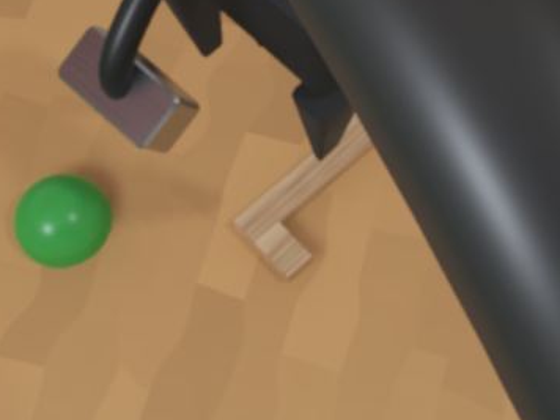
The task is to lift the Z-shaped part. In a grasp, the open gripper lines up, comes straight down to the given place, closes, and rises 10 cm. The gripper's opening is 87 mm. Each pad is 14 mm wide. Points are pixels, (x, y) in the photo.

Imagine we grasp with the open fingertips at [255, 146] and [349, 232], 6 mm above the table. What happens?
It's held firmly, and lifts cleanly.
